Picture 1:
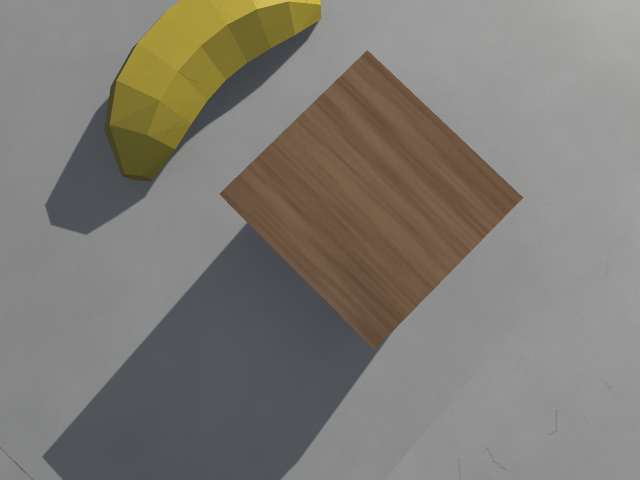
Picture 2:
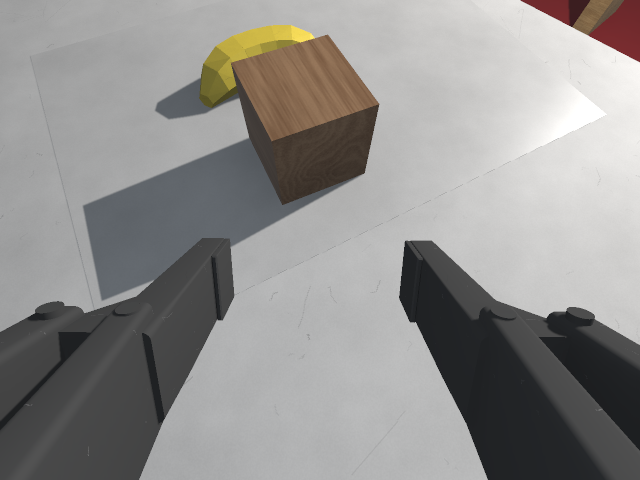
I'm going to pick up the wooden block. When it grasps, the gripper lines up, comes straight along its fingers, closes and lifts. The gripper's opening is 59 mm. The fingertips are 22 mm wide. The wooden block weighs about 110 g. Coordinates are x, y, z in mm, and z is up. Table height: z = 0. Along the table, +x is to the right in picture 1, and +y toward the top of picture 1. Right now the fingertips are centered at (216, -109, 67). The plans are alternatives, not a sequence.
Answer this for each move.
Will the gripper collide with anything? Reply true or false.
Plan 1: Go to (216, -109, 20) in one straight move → false
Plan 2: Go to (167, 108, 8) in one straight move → true
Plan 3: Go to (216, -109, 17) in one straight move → false
